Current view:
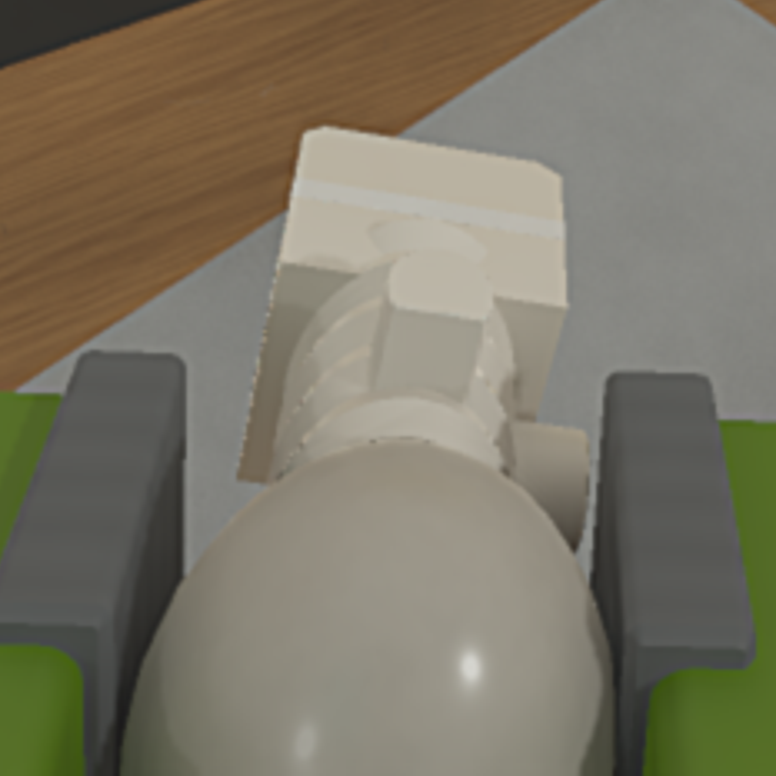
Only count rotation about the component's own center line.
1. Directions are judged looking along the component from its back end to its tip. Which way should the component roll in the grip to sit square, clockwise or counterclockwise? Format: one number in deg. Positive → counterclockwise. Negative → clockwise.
9
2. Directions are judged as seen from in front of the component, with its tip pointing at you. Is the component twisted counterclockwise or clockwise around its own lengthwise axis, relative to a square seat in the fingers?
Counterclockwise
